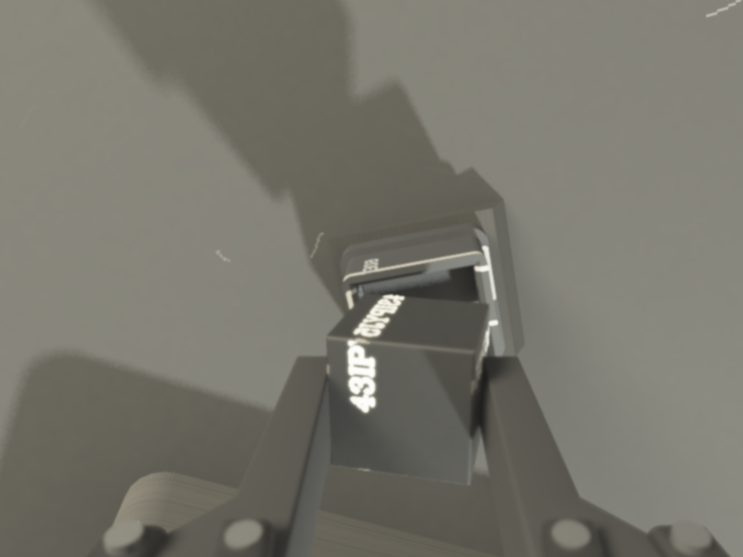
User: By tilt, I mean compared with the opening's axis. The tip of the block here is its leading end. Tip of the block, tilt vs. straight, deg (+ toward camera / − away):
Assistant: -3.4°

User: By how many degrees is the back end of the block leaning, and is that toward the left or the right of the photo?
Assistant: 12.7°, toward the left.

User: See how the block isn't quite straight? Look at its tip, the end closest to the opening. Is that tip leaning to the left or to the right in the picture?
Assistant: Right

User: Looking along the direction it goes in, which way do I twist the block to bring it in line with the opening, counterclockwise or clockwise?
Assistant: Twist it 11.0° counterclockwise.

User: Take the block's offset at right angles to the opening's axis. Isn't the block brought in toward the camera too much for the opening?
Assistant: No

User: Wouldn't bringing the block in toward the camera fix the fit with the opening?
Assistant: Yes

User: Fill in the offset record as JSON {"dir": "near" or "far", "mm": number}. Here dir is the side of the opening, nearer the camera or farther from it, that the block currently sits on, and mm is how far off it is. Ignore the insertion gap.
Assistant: {"dir": "far", "mm": 0.8}
